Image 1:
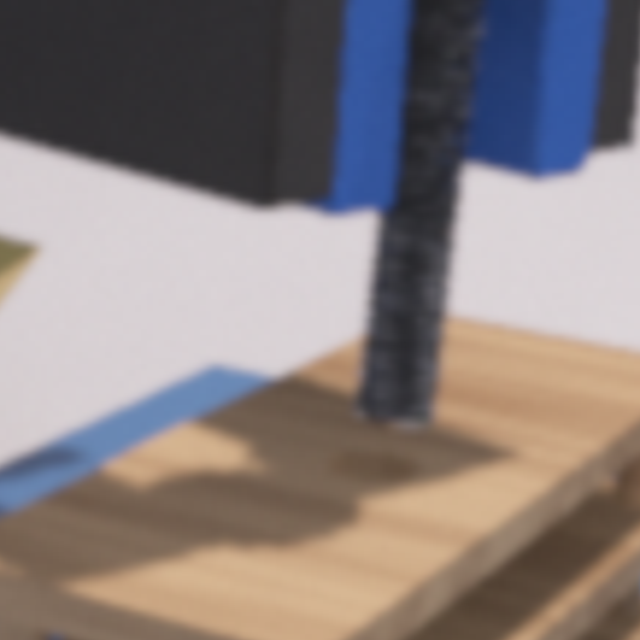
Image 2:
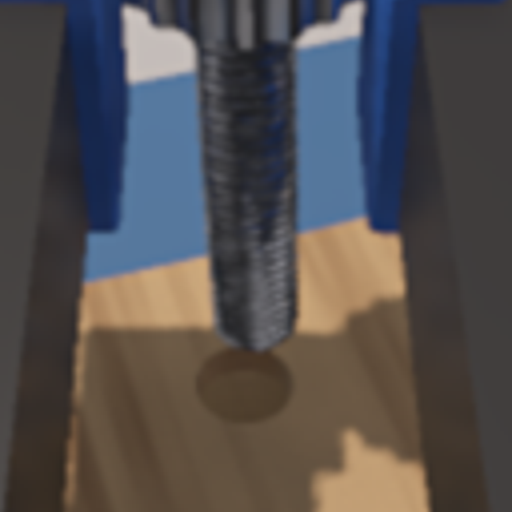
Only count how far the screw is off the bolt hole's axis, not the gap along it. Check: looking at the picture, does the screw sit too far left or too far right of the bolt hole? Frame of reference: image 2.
Too far right
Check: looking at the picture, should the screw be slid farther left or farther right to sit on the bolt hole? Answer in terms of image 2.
Farther left
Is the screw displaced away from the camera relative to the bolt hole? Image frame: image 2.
Yes
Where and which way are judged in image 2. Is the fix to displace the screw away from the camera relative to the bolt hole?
No
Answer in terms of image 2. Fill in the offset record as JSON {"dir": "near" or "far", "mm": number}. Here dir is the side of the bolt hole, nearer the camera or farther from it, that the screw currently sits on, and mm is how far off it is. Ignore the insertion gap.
{"dir": "far", "mm": 3}
